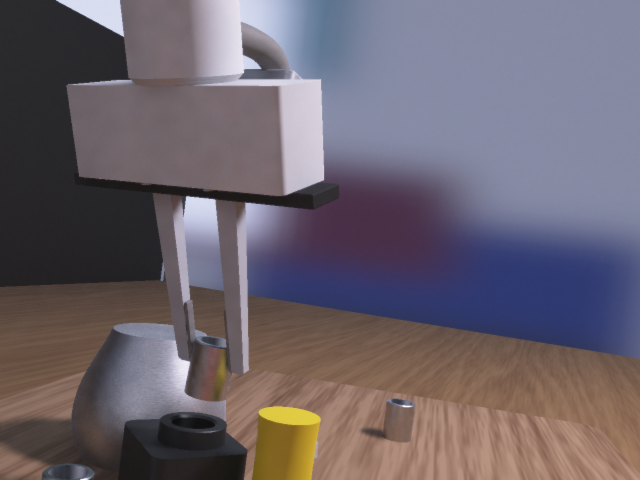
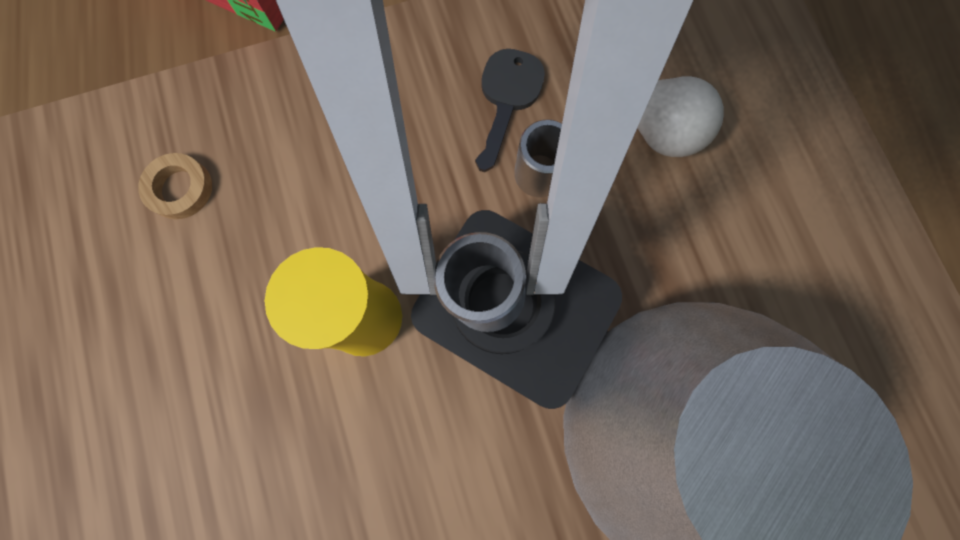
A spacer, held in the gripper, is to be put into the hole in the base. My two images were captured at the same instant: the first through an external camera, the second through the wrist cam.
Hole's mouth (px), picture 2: (502, 299)
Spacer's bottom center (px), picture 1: (205, 393)
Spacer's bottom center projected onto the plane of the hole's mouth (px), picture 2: (486, 300)
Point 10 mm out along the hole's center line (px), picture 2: (504, 294)
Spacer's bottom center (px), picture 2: (487, 293)

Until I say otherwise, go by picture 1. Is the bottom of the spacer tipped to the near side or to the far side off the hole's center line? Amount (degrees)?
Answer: Far side, 3°

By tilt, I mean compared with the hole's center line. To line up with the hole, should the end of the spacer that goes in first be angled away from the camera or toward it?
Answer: toward
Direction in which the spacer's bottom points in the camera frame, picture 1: [-0.20, 0.98, 0.05]
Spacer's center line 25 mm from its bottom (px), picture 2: (479, 277)

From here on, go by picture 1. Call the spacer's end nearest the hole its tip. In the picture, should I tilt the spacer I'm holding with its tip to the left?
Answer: No

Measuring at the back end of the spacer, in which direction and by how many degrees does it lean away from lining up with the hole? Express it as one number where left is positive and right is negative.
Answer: -4°
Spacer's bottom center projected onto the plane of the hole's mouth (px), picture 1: (202, 423)
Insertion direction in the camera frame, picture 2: [0.00, 0.20, 0.98]

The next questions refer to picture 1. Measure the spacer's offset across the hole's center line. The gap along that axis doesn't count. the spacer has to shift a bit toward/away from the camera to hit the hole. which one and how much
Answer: away, 2.6 mm

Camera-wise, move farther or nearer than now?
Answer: Farther
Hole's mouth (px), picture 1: (193, 421)
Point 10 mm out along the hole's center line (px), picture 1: (196, 400)
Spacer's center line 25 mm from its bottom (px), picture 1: (216, 342)
